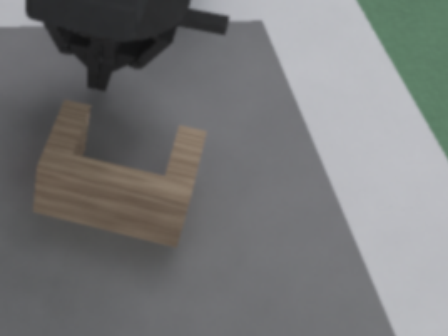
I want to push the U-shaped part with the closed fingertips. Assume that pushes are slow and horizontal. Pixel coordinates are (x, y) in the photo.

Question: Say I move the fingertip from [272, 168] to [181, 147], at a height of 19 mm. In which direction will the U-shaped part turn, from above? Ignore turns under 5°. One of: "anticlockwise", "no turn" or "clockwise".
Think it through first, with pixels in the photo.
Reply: In the photo, it goes mostly left.
The center of mass is at [116, 179].
The push's line passes above the center of mass.
Pushing left, above the center of mass, turns it counterclockwise.
Answer: anticlockwise
